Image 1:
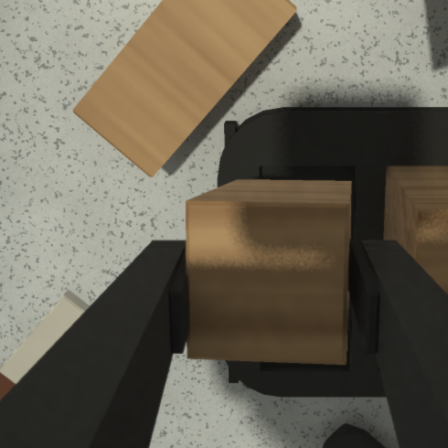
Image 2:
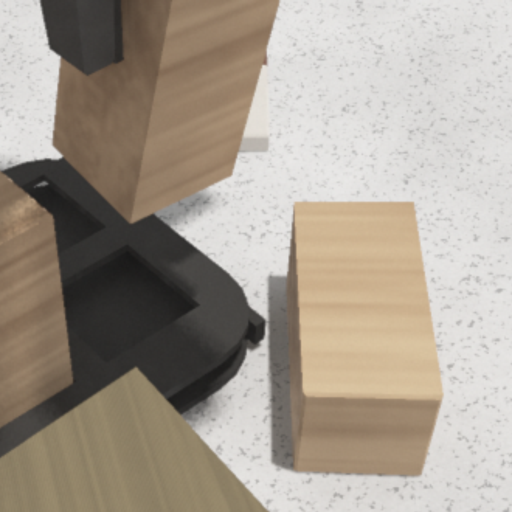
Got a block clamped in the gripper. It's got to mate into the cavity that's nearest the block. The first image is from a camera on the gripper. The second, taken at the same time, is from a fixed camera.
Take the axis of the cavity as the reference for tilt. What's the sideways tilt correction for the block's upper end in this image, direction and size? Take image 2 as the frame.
Left, 10°
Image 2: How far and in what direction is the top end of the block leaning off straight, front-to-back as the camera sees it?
3° toward the camera
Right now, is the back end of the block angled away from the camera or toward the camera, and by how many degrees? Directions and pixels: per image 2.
Toward the camera, 3 degrees
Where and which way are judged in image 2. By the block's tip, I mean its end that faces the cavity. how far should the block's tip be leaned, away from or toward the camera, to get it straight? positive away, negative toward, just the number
-3°
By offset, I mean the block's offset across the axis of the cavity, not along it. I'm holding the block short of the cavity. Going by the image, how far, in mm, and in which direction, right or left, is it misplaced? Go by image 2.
6.6 mm, right
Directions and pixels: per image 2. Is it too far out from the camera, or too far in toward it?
Too far in toward the camera, 1.0 mm.
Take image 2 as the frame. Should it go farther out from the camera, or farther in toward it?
Farther out from the camera, 1.0 mm.
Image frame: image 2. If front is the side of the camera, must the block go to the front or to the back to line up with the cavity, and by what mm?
To the back, 1.0 mm.
